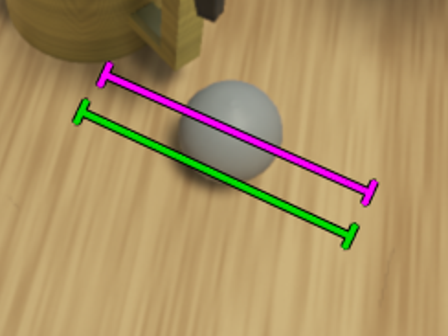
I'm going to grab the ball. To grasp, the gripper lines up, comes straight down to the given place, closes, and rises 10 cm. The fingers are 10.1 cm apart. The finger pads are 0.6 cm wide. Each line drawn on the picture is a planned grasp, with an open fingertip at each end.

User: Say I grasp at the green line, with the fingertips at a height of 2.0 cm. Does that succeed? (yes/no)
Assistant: no
